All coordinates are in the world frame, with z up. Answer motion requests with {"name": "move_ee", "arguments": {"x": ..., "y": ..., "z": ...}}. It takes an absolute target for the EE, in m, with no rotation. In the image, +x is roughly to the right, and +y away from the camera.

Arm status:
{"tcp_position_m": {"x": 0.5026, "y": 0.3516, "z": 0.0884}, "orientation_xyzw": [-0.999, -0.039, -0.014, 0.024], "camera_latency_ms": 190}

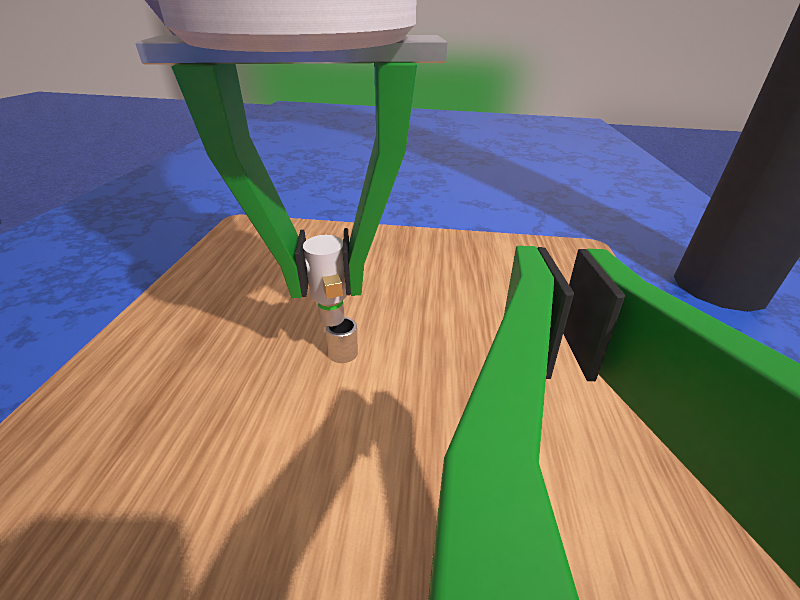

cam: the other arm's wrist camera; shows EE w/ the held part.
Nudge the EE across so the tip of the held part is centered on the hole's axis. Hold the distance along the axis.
{"name": "move_ee", "arguments": {"x": 0.5069, "y": 0.3512, "z": 0.0884}}
